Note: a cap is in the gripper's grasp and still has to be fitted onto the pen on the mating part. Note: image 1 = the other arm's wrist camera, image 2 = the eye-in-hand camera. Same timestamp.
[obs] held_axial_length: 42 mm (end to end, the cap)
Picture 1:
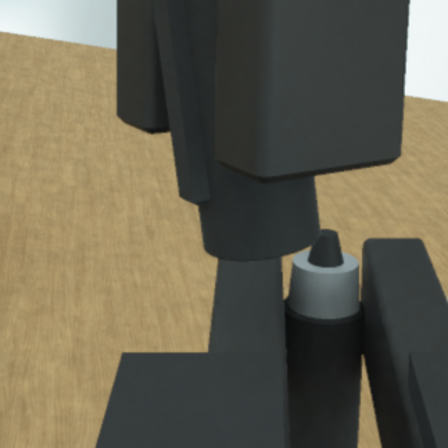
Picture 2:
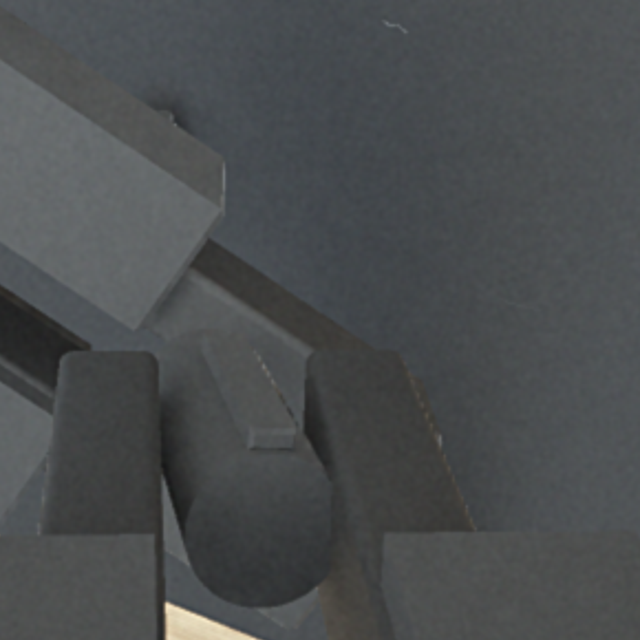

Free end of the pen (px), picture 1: (326, 232)
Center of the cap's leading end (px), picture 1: (262, 241)
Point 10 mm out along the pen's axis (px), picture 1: (329, 181)
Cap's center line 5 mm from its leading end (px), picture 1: (258, 208)
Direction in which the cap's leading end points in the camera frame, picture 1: [0.12, 0.98, 0.14]
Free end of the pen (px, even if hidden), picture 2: (344, 537)
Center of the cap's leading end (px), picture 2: (204, 389)
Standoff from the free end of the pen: 10.3 mm
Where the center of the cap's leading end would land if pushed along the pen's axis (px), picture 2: (201, 355)
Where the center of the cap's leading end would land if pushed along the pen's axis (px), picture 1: (260, 307)
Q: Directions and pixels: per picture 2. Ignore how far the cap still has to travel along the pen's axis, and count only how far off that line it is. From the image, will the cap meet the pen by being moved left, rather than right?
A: No
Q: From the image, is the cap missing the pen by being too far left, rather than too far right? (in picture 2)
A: Yes
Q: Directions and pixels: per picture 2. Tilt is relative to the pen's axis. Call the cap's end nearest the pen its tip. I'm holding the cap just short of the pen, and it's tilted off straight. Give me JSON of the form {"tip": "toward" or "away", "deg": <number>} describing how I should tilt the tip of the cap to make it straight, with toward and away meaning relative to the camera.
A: {"tip": "toward", "deg": 5}
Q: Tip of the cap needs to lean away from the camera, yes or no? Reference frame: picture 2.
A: No
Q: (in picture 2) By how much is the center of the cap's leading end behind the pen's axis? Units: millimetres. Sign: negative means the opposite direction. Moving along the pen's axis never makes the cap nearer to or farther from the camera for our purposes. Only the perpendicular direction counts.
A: -33.2
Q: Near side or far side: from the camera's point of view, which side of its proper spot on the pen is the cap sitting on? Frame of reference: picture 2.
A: Near side
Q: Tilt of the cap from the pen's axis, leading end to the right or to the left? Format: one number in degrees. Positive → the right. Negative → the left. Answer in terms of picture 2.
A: -7
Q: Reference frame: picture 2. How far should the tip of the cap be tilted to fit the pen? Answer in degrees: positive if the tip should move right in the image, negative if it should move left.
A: +7°
